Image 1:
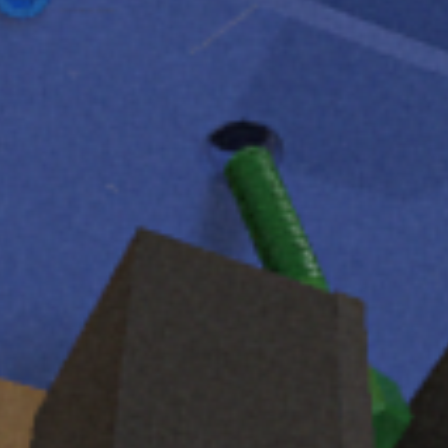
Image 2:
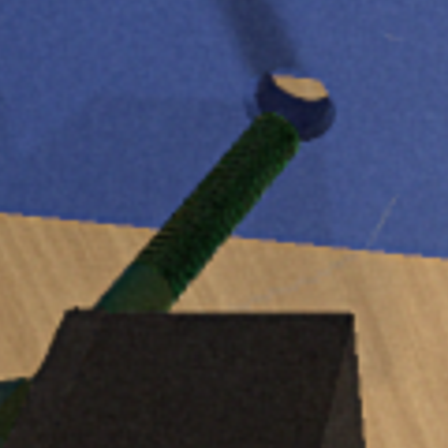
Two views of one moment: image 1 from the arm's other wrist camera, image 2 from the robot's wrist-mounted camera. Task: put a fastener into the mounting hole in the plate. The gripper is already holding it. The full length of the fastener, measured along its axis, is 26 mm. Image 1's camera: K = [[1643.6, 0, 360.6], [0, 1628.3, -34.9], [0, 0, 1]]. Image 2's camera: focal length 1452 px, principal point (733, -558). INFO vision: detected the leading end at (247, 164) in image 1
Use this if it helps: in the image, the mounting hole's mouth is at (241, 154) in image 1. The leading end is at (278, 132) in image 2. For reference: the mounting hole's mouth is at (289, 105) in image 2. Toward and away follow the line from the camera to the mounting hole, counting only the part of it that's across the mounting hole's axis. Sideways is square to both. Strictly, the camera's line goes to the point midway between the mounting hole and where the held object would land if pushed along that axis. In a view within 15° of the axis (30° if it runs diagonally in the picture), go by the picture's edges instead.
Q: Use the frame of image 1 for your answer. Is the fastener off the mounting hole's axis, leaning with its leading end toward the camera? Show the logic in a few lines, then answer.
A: Leading end at (247, 164)
10 mm back along its center line: (287, 259)
If it were straight, that would be at (255, 252)
The difference has a component of 14.0 px away from the camera
At about 10.1 px/mm, that's 14.0 / 10.1 = 1.4 mm
Its tail end leans asin(1.4 / 10) = 8° that way, so its leading end points toward the camera
Final answer: Yes
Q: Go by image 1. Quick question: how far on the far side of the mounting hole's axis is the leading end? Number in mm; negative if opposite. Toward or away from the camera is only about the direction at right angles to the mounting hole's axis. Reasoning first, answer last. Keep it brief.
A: Image 1: leading end at (247, 164), mounting hole at (241, 154)
Image 2: leading end at (278, 132), mounting hole at (289, 105)
Let g be the gap along the axis, d the offset away from image 1's camera, and s the offset to the right in image 1
s ≈ 0.4 mm
In image 1 it looks 0.8 mm out along the axis: 0.64 g + 0.77 d = 0.8
In image 2 it looks 1.8 mm out along the axis: 0.74 g - 0.41 d + 0.53 s = 1.8
Solving: g = 1.9 mm, d = -0.5 mm
Final answer: -0.5
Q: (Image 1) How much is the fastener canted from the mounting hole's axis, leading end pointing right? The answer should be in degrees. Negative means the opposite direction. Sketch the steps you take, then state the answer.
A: Leading end at (247, 164)
10 mm back along its center line: (287, 259)
If it were straight, that would be at (255, 252)
The difference has a component of 31.3 px right
At about 13.8 px/mm, that's 31.3 / 13.8 = 2.3 mm
Its tail end leans asin(2.3 / 10) = 13° that way, so its leading end points left
Final answer: -13
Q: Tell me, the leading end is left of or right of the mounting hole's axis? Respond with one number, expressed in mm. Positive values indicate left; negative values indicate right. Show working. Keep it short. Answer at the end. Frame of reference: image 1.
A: Leading end at (247, 164), mounting hole at (241, 154)
Gap along the axis ≈ 1.9 mm
Pushed straight in, it lands at (245, 149)
Its miss has a component of 5.4 px right
Scale that way ≈ 12.81 px/mm
Offset = 5.4 / 12.81 = 0.4 mm
Final answer: -0.4
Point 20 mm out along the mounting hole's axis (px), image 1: (258, 339)
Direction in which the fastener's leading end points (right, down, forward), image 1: [-0.34, -0.62, 0.71]
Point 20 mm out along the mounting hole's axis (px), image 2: (170, 364)
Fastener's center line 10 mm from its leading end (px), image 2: (185, 244)
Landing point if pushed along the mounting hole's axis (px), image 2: (287, 112)
